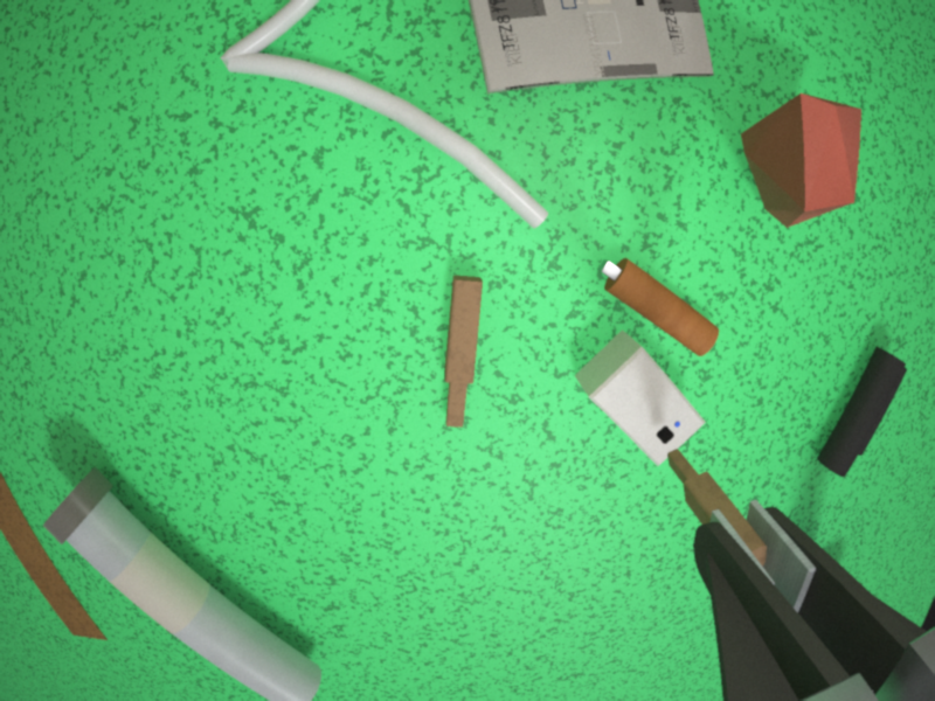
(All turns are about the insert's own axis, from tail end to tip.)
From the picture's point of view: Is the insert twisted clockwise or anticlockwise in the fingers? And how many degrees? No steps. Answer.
anticlockwise, 15 deg

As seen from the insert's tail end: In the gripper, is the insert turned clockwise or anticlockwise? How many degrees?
anticlockwise, 15 deg
